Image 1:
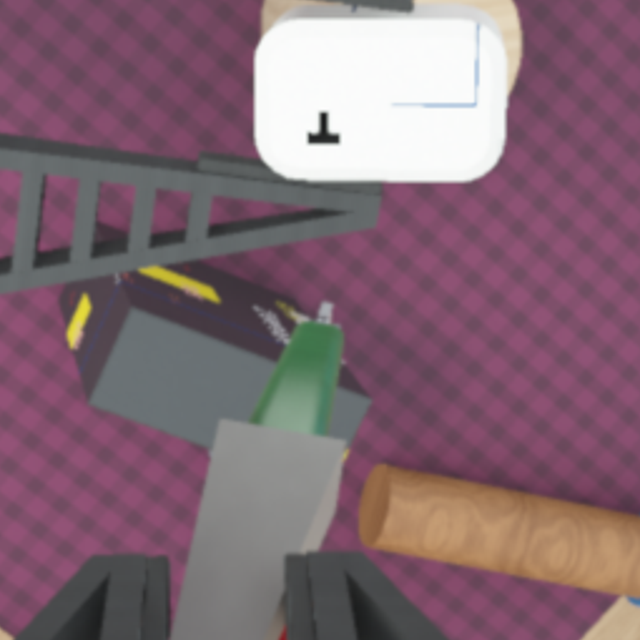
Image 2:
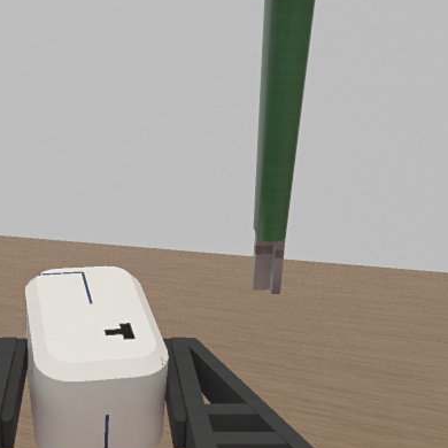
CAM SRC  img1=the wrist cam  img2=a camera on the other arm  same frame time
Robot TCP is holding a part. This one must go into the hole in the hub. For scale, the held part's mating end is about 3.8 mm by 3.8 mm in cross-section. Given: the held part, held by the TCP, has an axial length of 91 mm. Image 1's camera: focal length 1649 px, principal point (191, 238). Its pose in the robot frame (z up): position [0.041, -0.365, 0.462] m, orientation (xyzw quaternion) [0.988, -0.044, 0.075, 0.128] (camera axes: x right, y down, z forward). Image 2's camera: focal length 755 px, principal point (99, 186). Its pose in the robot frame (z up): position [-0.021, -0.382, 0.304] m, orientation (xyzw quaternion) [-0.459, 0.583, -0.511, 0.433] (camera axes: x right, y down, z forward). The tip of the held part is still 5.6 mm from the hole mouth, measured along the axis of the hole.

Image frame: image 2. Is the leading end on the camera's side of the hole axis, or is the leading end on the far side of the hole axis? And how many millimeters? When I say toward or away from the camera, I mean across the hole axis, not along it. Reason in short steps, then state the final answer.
Image 2: leading end at (264, 287), hole at (118, 331)
Image 1: leading end at (325, 317), hole at (323, 128)
Let g be the gap along the axis, d the offset away from image 2's camera, and s the offset to the right in image 2
s ≈ 20.9 mm
In image 2 it looks 7.6 mm out along the axis: 0.83 g + 0.56 d - 0.06 s = 7.6
In image 1 it looks 8.0 mm across the axis (right is positive): 1.0 d + 0.02 s = 8.0
Solving: g = 5.6 mm, d = 7.6 mm
Answer: 7.6 mm to the far side

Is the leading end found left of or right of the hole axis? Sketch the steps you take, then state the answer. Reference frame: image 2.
Leading end at (264, 287), hole at (118, 331)
Gap along the axis ≈ 5.6 mm
Pushed straight in, it lands at (260, 319)
Its miss has a component of 139.9 px right
Scale that way ≈ 6.71 px/mm
Offset = 139.9 / 6.71 = 20.8 mm
Answer: Right

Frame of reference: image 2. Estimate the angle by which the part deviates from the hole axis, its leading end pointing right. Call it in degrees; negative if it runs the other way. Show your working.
Leading end at (264, 287)
30 mm back along its center line: (280, 96)
If it were straight, that would be at (289, 94)
The difference has a component of 9.4 px left
At about 7.63 px/mm, that's 9.4 / 7.63 = 1.2 mm
Its back end leans asin(1.2 / 30) = 2° that way, so its leading end points right
Answer: 2

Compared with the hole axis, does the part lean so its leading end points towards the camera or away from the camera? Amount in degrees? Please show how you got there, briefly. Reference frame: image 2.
Leading end at (264, 287)
30 mm back along its center line: (280, 96)
If it were straight, that would be at (289, 94)
The difference has a component of 1.8 px towards the camera
At about 2.13 px/mm, that's 1.8 / 2.13 = 0.8 mm
Its back end leans asin(0.8 / 30) = 2° that way, so its leading end points away from the camera
Answer: 2° away

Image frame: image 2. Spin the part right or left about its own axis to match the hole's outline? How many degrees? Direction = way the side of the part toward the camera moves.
8° right
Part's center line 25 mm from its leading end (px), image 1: (305, 380)
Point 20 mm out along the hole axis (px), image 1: (310, 165)
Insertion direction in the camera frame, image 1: [0.15, -0.27, 0.95]
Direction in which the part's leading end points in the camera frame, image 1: [0.17, -0.22, 0.96]
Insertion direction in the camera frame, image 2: [-0.03, 0.92, 0.40]
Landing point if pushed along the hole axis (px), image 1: (328, 303)
